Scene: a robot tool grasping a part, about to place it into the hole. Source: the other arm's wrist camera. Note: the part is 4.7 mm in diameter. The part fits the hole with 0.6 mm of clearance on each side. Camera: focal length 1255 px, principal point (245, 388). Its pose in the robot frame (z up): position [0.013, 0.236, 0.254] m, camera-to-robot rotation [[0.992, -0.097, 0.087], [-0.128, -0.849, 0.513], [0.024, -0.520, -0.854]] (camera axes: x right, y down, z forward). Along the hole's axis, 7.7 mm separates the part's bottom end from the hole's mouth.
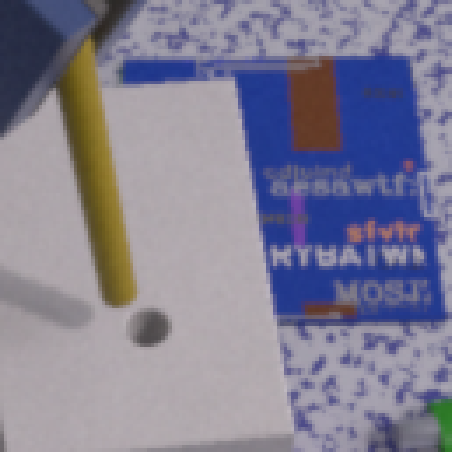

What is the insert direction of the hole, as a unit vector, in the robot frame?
[0.00, 0.00, -1.00]
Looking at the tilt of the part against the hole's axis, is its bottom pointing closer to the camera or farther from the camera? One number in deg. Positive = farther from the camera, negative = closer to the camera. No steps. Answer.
-9
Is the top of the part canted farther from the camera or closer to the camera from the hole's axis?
Farther
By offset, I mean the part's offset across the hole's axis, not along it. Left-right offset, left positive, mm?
3.2 mm
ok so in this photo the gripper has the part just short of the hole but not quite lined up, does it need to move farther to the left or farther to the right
farther to the right
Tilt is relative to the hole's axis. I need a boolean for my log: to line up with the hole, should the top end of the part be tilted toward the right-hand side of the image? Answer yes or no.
yes
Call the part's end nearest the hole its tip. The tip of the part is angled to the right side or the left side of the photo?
It is angled to the right side.
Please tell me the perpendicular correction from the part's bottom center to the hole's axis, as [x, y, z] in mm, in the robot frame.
[3.2, -0.1, 0.0]
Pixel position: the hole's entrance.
(146, 326)
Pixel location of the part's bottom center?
(119, 294)
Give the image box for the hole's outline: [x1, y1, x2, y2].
[124, 308, 169, 345]
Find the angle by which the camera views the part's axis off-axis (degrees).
45 degrees
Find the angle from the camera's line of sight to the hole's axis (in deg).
34 degrees
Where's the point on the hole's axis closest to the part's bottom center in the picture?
(144, 292)
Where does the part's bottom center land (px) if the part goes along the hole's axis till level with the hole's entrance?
(122, 328)
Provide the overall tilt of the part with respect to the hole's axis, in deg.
10 degrees
